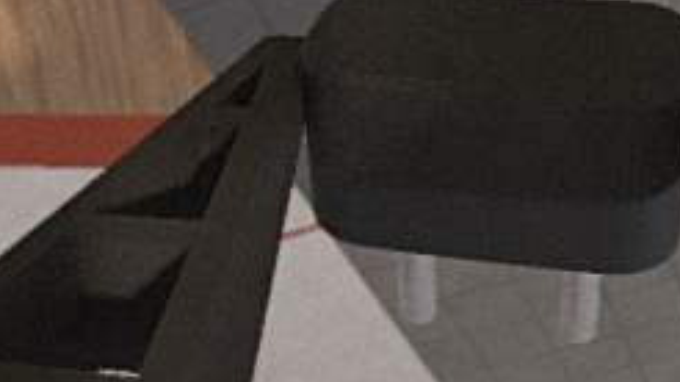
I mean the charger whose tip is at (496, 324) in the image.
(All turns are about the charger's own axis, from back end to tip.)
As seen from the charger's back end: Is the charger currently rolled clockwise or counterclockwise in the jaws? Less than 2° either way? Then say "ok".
Clockwise
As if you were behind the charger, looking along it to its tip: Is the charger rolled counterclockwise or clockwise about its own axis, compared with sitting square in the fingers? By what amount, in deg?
10° clockwise
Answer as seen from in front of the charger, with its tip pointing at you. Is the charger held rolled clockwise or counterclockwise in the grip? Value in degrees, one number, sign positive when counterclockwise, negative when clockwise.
10
